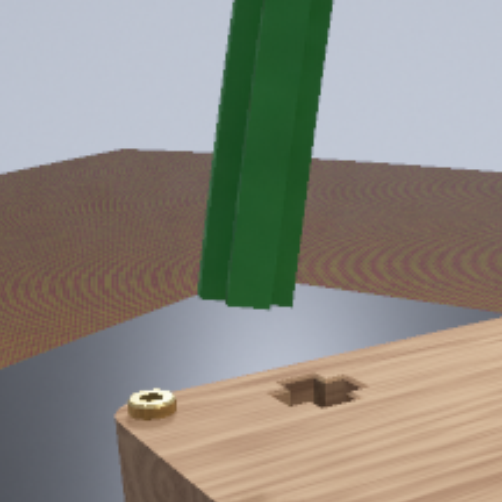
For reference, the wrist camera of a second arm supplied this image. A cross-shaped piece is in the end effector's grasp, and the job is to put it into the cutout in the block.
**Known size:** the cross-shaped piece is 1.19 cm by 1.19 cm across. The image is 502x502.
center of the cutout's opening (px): (318, 389)
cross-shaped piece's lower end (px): (244, 299)
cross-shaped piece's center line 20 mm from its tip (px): (262, 144)
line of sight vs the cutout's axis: 70°
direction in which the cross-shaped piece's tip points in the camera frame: [-0.14, 0.96, 0.23]
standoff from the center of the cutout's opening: 16.4 mm
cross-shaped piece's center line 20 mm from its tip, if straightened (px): (237, 144)
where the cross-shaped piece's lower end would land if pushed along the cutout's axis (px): (250, 418)
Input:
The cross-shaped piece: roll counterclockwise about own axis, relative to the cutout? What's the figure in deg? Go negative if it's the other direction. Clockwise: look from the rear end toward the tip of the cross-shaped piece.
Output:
-22
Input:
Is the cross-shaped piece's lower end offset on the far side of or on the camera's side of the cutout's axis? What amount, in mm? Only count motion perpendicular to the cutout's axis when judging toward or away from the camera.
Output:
9.7 mm to the camera's side
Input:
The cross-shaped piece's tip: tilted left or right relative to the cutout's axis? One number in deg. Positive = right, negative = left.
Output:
-9
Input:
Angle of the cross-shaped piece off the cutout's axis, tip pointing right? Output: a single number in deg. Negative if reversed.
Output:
-9
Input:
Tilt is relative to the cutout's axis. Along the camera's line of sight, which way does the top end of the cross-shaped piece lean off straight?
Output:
Away from the camera
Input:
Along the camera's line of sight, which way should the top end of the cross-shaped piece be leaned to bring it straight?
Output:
Toward the camera
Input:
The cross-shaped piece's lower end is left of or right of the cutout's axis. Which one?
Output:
left
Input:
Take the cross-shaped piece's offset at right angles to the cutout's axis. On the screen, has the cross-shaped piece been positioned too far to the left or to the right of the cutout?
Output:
It has been positioned too far to the left.
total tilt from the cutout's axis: 11°
